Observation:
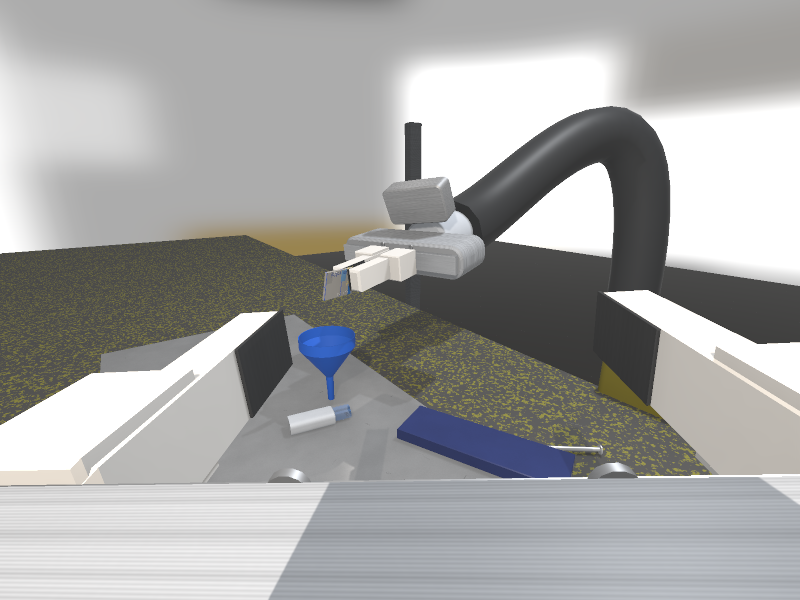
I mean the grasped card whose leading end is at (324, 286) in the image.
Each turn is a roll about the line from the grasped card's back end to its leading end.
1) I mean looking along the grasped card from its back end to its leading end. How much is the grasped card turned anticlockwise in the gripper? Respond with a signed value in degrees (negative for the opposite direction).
12
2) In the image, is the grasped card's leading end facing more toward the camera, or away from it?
Toward
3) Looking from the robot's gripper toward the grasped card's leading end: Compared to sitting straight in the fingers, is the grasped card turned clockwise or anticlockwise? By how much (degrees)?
Anticlockwise, 12°
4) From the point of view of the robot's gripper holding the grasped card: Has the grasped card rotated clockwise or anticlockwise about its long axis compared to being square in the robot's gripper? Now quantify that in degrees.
Anticlockwise, 12°
